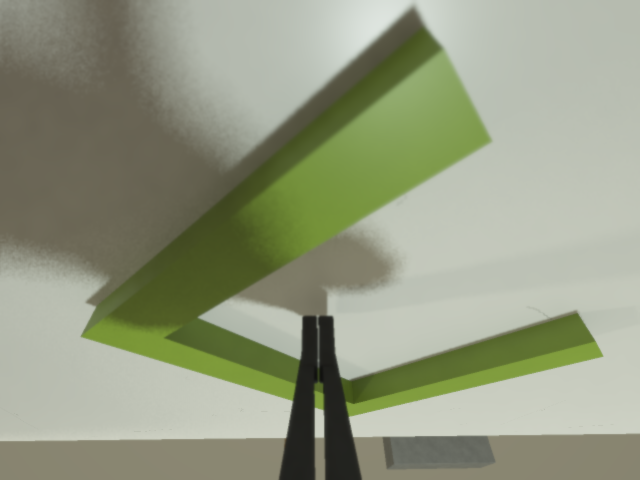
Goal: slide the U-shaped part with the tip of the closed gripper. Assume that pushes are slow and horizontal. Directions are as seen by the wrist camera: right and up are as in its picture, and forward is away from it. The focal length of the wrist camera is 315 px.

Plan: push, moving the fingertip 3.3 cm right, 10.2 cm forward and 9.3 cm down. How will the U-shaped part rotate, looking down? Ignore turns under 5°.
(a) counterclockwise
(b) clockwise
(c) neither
c

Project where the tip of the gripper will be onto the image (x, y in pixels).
(366, 419)

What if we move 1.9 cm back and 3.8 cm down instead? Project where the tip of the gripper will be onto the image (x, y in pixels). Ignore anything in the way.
(317, 464)

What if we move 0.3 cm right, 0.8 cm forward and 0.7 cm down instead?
(324, 338)
